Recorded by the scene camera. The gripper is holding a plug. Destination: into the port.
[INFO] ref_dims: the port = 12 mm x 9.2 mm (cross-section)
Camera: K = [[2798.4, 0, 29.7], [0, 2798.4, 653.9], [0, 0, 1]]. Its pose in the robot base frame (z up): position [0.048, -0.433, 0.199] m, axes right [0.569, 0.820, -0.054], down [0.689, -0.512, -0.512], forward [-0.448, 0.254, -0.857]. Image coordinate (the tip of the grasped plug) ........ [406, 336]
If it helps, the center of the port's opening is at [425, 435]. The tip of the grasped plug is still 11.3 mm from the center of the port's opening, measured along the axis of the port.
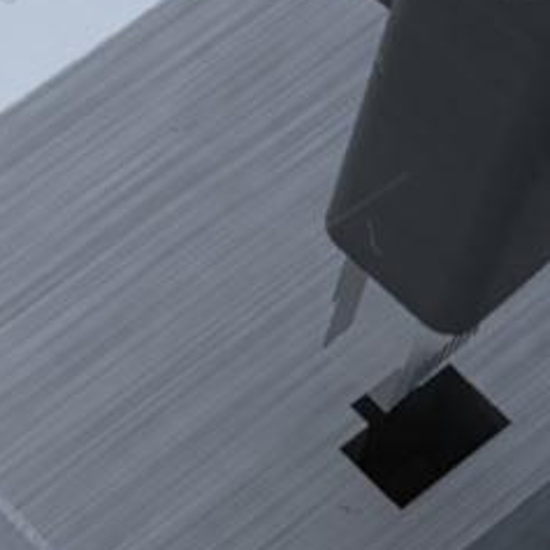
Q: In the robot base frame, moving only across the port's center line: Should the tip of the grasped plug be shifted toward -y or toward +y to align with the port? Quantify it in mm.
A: 2 mm +y
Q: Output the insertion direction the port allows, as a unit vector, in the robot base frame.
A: [-0.14, -0.01, -0.99]
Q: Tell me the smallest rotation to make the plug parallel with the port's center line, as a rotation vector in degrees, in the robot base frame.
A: [0, -3, 0]
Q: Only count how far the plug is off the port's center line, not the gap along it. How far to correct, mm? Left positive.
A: -4 mm
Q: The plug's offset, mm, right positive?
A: -4 mm
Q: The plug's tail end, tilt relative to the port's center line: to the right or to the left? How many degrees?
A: 2° right
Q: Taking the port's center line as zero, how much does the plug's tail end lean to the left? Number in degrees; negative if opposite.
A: -2
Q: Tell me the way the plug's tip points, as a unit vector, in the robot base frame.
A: [-0.19, -0.02, -0.98]
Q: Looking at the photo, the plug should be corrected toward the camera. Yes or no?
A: Yes
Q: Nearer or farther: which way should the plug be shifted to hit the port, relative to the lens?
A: Nearer
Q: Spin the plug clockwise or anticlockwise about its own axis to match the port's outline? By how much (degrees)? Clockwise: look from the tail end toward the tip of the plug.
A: 3° clockwise
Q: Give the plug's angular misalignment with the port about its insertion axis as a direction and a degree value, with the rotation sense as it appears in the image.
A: anticlockwise 3 deg
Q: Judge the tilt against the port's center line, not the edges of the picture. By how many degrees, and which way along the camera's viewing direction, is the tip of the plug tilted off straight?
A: 2° away from the camera
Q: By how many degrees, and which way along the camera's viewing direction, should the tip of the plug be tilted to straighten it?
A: 2° toward the camera
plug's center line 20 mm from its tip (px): [464, 189]
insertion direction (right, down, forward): [-0.04, 0.42, 0.91]
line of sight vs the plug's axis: 31°
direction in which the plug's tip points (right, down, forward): [-0.07, 0.38, 0.92]
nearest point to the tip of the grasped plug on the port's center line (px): [451, 359]
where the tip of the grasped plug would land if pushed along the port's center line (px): [383, 414]
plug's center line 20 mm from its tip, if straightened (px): [454, 178]
